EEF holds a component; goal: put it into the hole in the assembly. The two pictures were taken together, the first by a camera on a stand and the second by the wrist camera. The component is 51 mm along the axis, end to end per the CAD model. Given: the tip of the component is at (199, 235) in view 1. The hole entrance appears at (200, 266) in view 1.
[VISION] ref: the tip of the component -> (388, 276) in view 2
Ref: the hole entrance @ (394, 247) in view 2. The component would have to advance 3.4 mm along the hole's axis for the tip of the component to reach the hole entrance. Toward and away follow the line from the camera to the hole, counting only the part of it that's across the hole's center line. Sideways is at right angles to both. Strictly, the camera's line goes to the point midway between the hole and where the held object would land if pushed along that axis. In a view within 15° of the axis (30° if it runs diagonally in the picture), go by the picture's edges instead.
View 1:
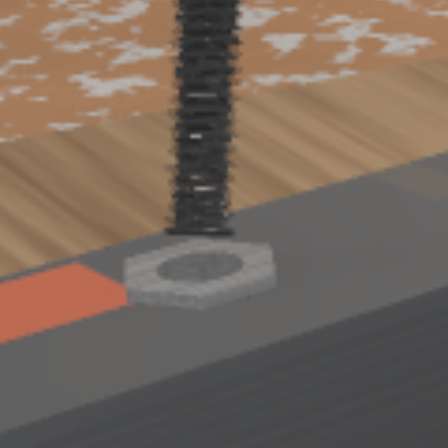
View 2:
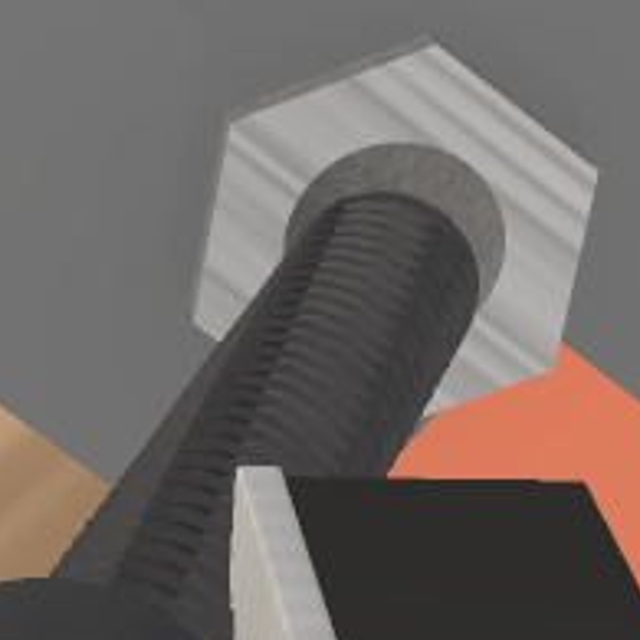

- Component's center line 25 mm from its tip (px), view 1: (208, 11)
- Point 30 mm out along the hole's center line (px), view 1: (171, 7)
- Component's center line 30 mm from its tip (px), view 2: (201, 564)
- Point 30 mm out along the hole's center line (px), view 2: (535, 547)
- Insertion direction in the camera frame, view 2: [0.00, -0.33, 0.94]
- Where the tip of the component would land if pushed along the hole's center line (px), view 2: (375, 248)
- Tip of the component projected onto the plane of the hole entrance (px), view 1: (202, 263)
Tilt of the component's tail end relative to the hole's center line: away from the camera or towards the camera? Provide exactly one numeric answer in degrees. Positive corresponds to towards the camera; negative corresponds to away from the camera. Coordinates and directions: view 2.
10
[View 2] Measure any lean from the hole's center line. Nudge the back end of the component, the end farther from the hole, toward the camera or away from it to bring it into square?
Away from it
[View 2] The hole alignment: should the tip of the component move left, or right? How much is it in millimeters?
Right, 0.7 mm
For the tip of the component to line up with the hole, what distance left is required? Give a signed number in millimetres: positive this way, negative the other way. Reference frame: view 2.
-0.7
